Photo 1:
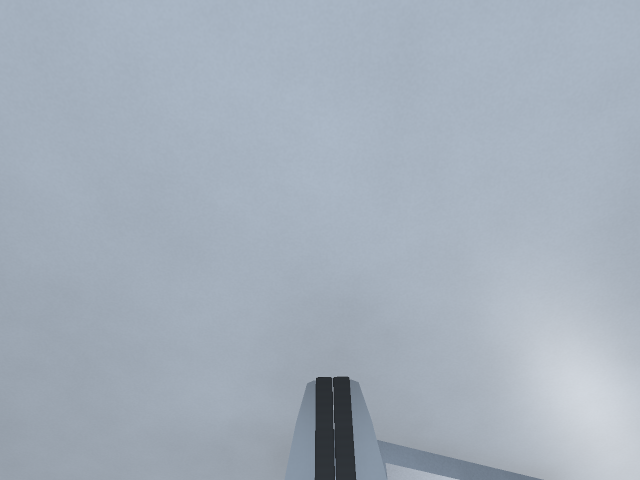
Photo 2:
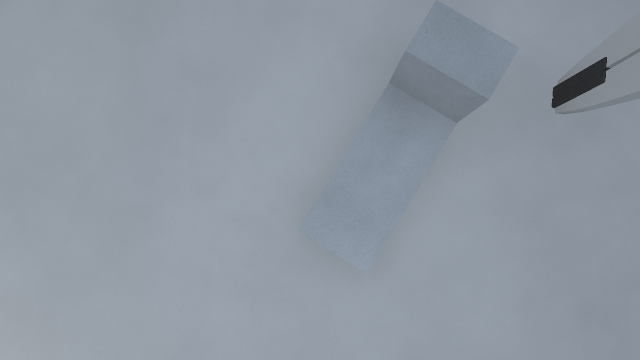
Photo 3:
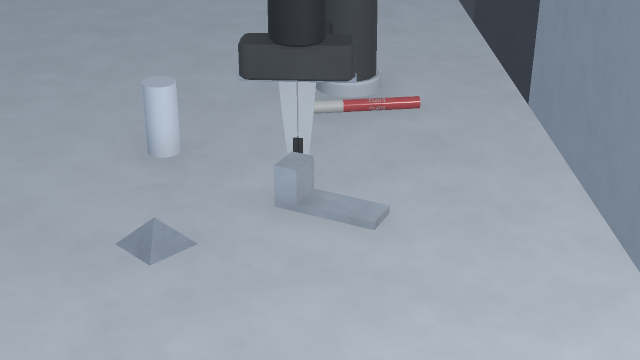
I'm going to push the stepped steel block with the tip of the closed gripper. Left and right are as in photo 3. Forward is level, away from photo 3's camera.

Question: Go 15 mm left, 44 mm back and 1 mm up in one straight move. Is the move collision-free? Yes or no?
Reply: No
